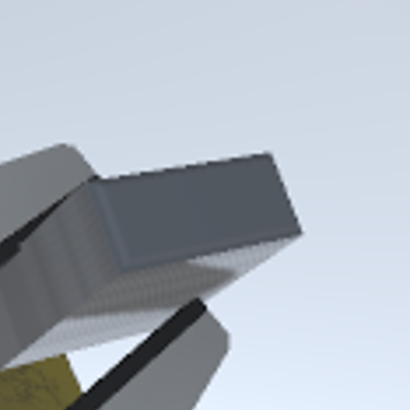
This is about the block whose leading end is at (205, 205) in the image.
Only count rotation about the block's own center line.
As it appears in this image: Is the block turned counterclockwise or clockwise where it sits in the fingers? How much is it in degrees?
clockwise, 23 degrees
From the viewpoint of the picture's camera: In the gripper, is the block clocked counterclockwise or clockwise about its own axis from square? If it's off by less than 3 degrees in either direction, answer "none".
clockwise
